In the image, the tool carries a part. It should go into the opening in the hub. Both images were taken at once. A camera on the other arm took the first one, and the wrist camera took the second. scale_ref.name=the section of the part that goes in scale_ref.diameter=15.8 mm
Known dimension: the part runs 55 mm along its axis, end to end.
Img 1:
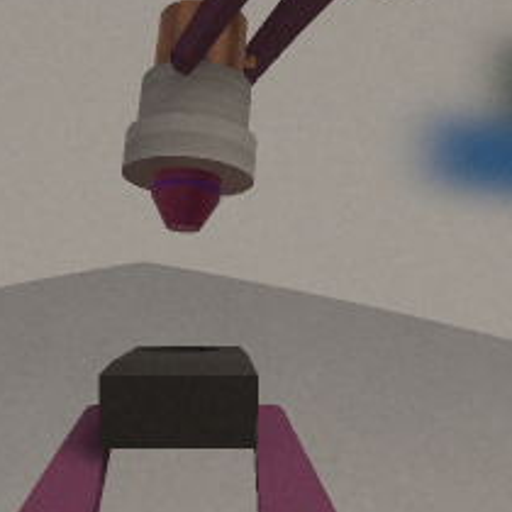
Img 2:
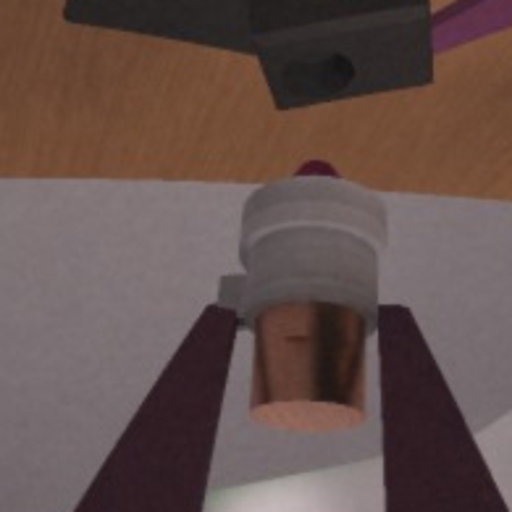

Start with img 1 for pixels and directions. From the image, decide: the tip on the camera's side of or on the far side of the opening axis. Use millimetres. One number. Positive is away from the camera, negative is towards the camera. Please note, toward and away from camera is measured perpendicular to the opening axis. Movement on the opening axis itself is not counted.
3.1
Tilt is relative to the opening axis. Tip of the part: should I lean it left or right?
Right.
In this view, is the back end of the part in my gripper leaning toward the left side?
No
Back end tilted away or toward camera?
away
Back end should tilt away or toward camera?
toward
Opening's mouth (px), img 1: (180, 349)
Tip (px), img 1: (182, 228)
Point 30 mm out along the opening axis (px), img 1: (180, 214)
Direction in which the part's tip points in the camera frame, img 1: [-0.08, 1.00, 0.05]
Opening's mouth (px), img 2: (317, 75)
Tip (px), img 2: (317, 170)
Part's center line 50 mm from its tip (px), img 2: (308, 391)
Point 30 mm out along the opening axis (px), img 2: (332, 179)
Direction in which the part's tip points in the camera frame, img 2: [0.01, -0.91, 0.40]
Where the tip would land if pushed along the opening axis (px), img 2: (304, 76)
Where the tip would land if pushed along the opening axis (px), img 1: (183, 348)
